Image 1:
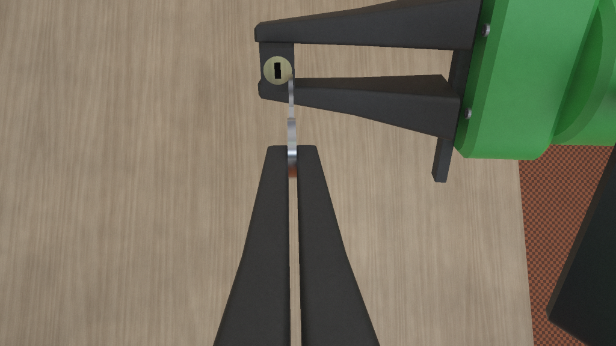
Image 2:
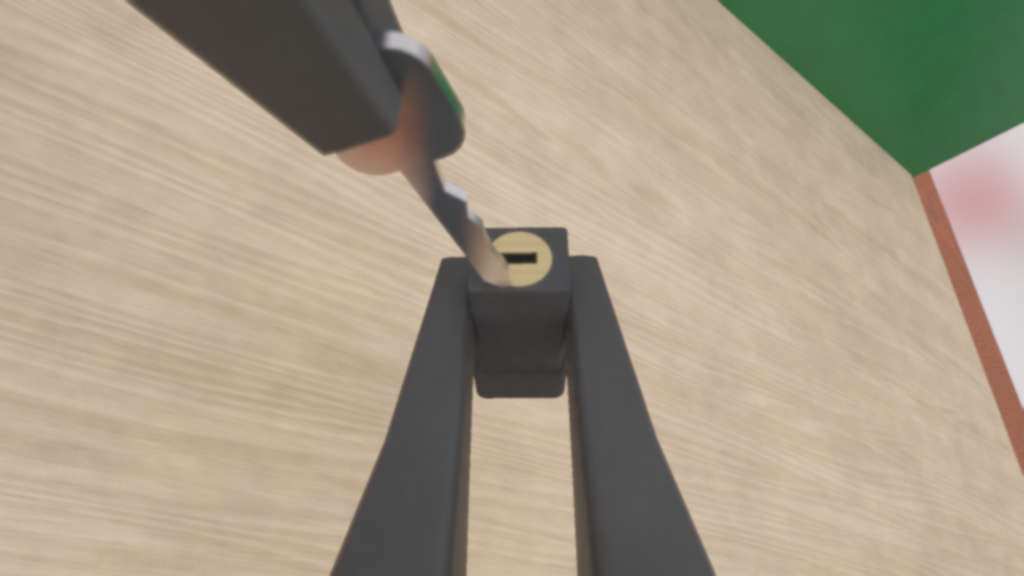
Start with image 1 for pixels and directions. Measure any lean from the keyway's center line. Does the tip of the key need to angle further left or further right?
Further left

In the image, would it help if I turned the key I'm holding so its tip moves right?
No

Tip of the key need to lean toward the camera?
No

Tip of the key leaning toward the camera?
Yes

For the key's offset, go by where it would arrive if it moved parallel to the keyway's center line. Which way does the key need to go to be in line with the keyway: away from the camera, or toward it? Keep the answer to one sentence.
It needs to go toward the camera.

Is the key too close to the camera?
No.

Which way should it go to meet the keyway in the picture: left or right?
Left

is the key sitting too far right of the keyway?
yes

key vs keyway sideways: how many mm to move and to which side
5.2 mm, left
